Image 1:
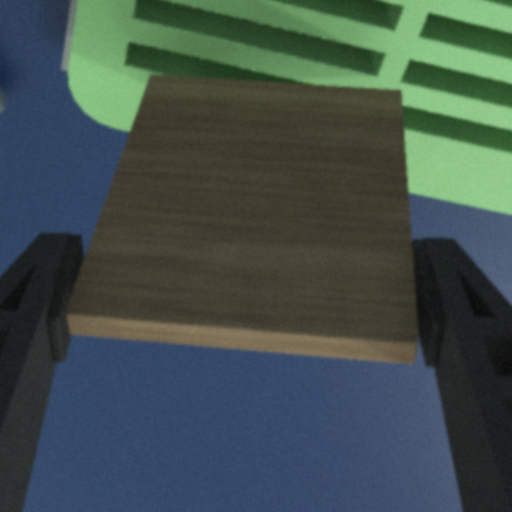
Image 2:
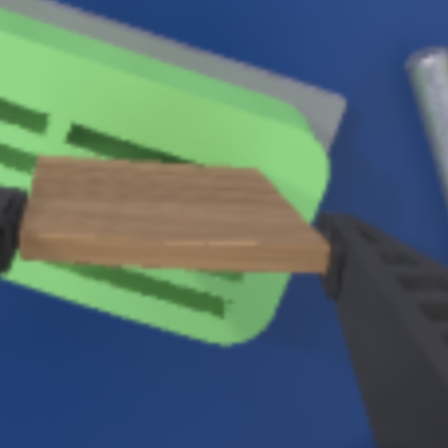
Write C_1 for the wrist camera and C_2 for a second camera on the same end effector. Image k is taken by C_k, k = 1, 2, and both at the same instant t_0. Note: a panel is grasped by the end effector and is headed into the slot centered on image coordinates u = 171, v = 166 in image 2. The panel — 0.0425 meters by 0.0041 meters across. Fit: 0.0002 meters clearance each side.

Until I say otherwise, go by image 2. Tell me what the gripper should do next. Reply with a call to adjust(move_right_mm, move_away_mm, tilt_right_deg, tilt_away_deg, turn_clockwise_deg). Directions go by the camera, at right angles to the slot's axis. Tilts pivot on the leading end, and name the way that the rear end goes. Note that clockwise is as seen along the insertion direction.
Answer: adjust(4.6, -0.1, -6, 5, 14)
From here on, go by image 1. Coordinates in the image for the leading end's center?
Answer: (274, 91)
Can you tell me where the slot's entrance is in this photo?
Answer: (247, 81)
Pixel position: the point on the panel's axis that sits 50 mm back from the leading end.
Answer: (242, 316)
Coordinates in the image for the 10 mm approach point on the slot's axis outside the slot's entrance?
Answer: (247, 110)
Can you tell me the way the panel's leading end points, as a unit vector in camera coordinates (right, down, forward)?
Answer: [0.11, -0.64, 0.76]
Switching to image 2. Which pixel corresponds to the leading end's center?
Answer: (148, 171)
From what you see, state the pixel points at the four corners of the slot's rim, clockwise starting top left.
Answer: (71, 123), (277, 188), (269, 208), (65, 143)
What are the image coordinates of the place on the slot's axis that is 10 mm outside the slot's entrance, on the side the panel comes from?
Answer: (171, 182)
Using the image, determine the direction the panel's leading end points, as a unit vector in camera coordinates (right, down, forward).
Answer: [-0.08, -0.04, 1.00]
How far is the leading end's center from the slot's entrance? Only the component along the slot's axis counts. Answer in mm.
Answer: 3.9 mm
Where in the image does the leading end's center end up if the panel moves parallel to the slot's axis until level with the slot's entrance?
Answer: (148, 165)
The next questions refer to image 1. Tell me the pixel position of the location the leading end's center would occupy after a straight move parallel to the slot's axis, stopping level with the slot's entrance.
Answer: (273, 80)
